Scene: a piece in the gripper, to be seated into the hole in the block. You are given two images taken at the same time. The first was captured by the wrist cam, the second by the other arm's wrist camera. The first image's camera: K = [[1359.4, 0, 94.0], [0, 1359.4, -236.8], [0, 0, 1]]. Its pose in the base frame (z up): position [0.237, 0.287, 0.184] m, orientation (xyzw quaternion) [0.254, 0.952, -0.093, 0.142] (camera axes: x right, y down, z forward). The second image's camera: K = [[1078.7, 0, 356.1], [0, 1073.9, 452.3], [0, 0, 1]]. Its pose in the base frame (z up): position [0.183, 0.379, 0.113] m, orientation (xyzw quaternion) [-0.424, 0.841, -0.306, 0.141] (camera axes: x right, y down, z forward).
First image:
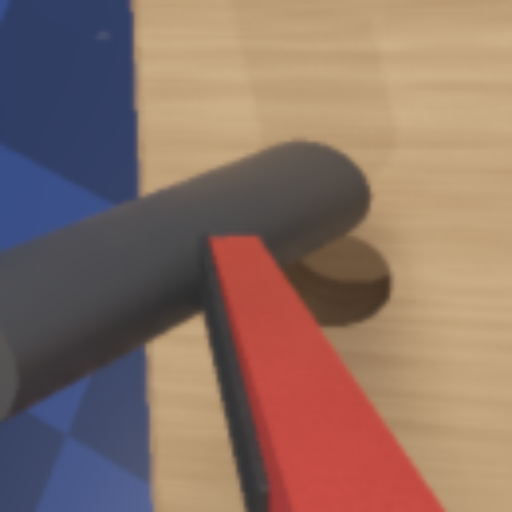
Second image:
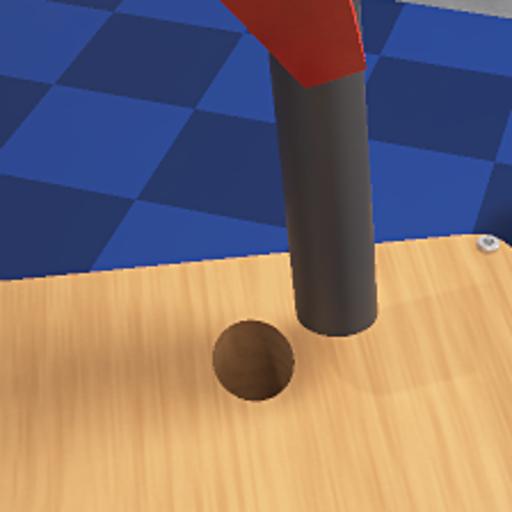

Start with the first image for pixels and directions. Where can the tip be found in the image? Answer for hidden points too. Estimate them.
[308, 189]

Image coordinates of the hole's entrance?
[325, 277]

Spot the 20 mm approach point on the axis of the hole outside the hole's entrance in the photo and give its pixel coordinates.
[300, 317]

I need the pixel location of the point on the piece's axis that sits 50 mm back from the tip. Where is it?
[95, 288]

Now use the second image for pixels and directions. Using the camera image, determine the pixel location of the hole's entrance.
[253, 359]

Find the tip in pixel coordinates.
[336, 310]

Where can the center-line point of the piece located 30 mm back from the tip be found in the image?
[321, 121]

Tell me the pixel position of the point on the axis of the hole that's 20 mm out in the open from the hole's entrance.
[246, 265]

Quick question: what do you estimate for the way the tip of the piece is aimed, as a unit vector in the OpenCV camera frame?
[0.06, 0.82, 0.56]

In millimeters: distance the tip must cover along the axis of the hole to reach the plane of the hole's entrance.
8.8 mm

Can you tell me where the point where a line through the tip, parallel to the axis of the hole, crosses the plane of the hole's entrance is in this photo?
[336, 349]

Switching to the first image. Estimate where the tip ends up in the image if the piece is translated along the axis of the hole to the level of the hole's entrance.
[318, 177]

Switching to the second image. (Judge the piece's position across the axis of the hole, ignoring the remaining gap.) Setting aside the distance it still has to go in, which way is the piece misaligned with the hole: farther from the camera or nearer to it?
Farther

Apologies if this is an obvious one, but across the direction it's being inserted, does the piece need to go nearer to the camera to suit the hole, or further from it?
nearer

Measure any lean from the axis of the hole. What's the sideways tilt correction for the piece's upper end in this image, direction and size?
Right, 4°

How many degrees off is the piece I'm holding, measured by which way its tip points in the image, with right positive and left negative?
4°

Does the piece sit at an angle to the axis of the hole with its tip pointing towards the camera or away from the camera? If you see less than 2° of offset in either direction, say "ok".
Towards

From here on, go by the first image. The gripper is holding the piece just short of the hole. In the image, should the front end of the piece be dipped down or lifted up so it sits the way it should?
down

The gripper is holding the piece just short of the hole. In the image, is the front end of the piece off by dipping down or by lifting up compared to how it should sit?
up
